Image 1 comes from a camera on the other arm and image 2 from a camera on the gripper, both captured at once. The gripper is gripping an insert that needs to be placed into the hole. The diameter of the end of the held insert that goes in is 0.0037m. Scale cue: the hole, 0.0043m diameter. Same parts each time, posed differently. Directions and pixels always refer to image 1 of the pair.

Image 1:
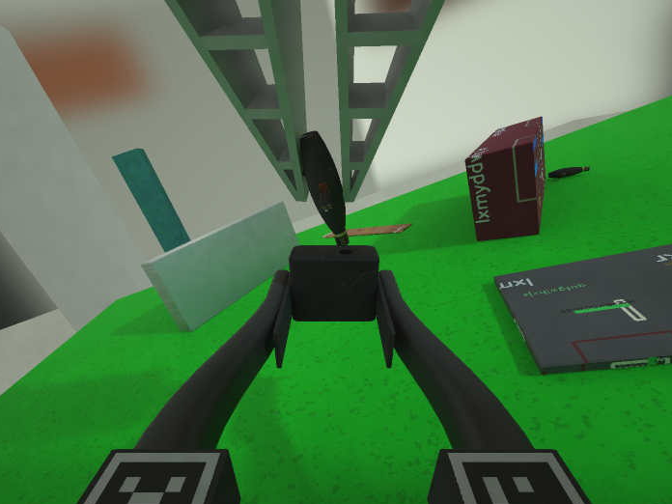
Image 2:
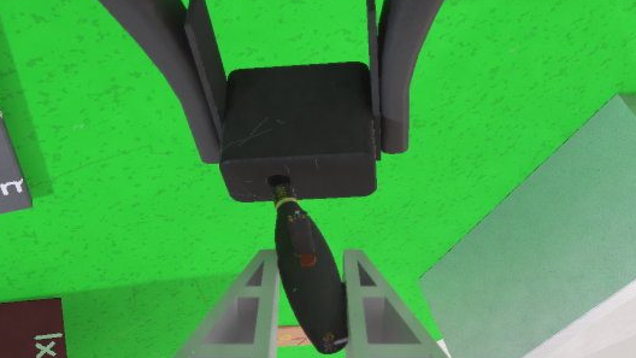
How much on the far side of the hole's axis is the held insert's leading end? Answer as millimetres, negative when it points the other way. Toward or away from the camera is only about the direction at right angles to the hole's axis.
-2
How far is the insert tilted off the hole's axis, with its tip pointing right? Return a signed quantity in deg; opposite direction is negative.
15.2
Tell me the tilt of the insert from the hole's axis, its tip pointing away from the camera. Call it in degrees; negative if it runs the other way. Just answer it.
18.6
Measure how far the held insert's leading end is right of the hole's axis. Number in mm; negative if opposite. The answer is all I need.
-1
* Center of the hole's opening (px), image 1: (346, 251)
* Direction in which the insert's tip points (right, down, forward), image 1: [0.27, 0.70, 0.66]
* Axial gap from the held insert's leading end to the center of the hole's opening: 3 mm

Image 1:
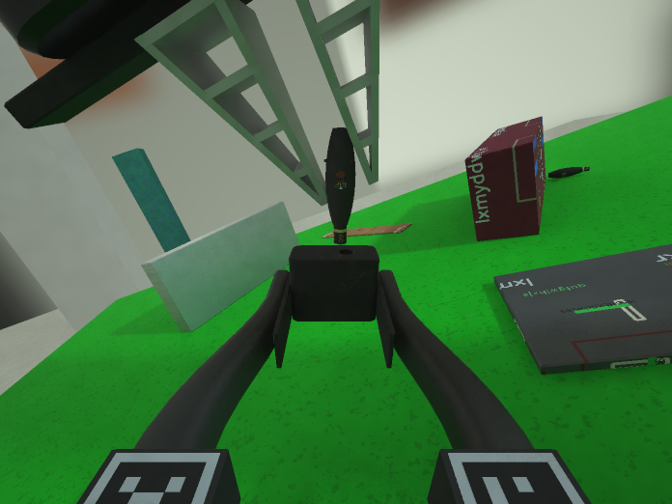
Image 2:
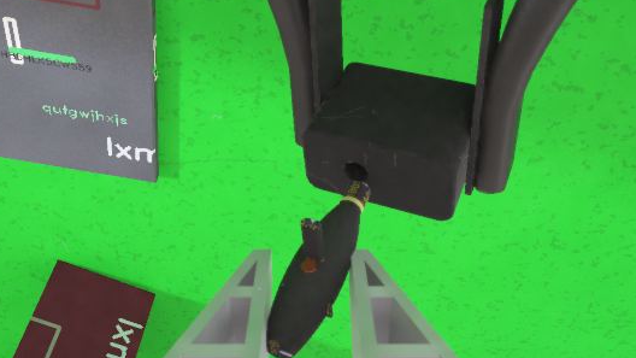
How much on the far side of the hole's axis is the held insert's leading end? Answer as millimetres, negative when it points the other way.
1
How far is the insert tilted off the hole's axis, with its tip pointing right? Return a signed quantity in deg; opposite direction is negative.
0.0
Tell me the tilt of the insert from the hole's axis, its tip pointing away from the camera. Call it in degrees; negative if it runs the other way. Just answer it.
0.0
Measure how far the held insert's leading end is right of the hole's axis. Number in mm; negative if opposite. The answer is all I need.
-2
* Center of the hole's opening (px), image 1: (346, 251)
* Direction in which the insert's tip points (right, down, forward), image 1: [0.00, 0.90, 0.43]
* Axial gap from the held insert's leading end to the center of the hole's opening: 2 mm

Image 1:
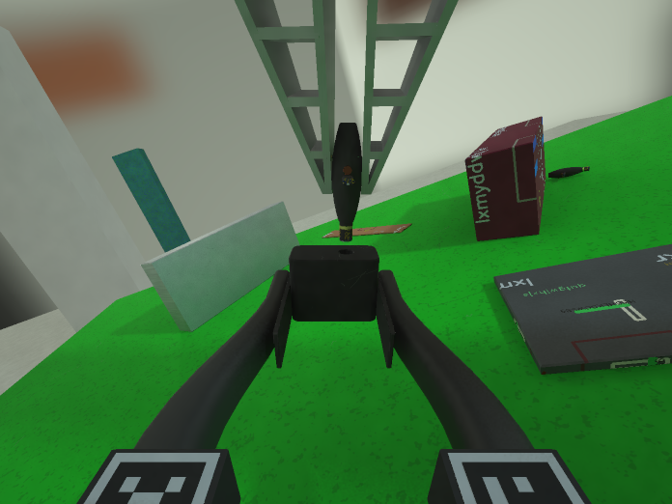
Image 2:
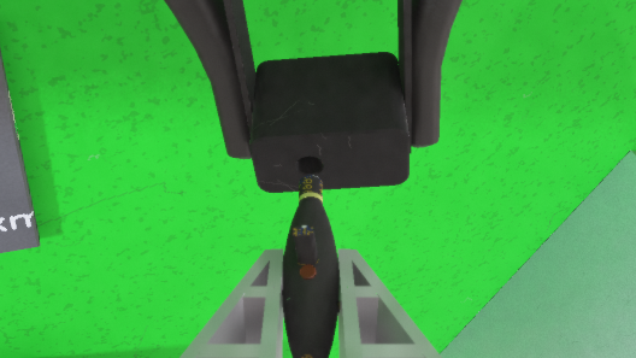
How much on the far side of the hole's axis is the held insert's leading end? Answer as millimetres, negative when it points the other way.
0
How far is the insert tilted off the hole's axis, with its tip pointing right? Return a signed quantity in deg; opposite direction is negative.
-0.1
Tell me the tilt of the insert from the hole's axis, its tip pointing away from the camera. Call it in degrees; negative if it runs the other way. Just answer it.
0.1
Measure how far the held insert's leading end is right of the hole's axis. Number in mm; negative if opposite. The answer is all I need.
0
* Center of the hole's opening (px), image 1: (346, 251)
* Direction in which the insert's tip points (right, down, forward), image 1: [0.00, 0.90, 0.43]
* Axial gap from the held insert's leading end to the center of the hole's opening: 4 mm

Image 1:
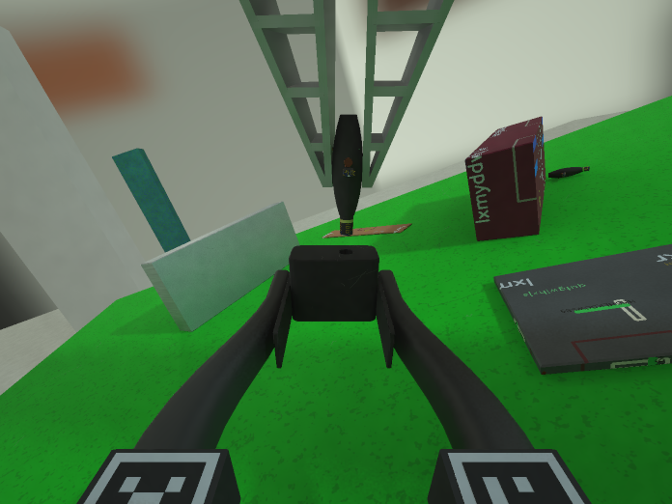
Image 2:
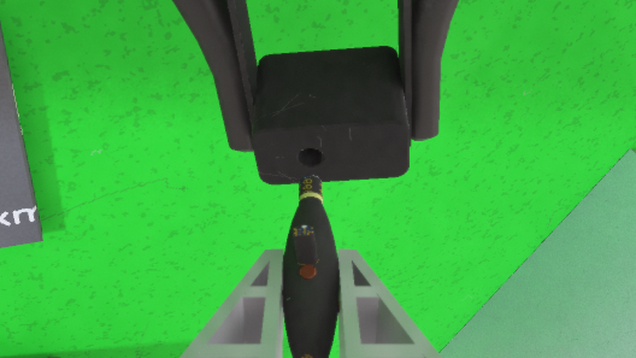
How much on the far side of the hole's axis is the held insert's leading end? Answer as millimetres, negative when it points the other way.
0
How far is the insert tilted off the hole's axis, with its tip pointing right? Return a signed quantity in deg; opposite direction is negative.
0.0
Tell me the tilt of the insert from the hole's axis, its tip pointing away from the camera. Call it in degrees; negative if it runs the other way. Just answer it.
0.0
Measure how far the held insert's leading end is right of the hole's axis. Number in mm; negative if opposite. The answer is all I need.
0
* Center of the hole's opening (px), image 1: (346, 251)
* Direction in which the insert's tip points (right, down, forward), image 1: [0.00, 0.90, 0.43]
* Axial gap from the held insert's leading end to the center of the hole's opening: 5 mm

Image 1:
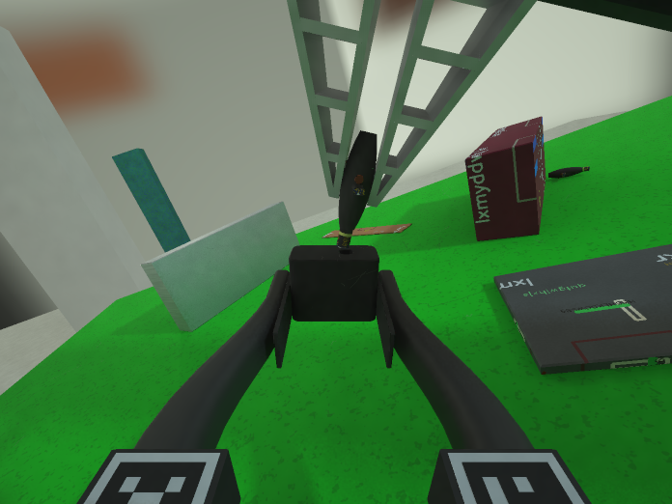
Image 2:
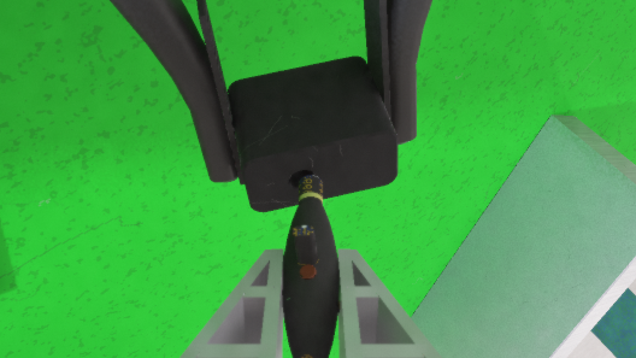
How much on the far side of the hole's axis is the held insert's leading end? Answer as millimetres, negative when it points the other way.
-1
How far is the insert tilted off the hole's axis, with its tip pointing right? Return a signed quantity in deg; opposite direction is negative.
-11.7
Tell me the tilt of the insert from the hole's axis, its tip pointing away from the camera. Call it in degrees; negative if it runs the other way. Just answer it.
1.0
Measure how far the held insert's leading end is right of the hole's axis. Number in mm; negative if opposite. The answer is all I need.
-1
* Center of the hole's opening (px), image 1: (346, 251)
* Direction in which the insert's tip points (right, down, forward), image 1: [-0.20, 0.88, 0.44]
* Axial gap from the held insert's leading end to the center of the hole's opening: 2 mm
